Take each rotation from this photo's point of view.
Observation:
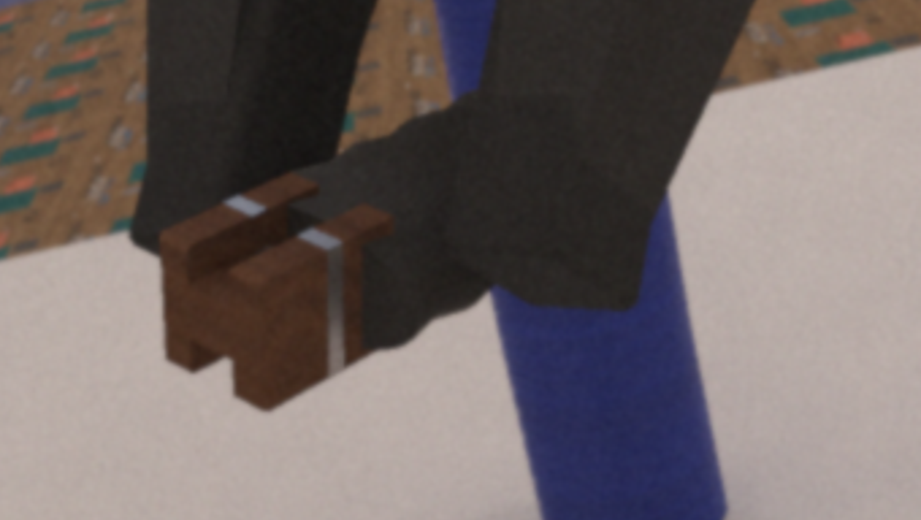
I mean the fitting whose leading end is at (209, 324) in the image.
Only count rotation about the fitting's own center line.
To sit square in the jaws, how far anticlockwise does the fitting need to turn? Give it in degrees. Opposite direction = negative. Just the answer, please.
15
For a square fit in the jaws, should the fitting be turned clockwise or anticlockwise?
Anticlockwise
